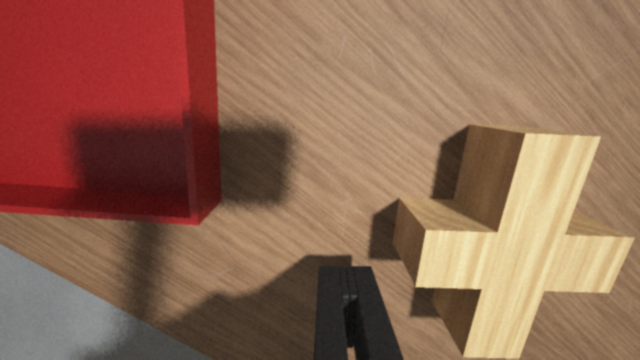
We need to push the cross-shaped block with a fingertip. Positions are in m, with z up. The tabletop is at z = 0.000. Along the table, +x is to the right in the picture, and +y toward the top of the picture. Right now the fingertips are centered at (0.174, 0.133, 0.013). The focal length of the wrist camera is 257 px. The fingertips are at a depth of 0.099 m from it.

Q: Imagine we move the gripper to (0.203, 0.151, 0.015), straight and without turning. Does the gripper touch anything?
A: Yes.

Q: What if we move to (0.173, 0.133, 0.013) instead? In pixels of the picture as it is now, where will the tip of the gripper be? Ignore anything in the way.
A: (340, 291)

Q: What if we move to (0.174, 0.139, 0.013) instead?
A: (344, 279)
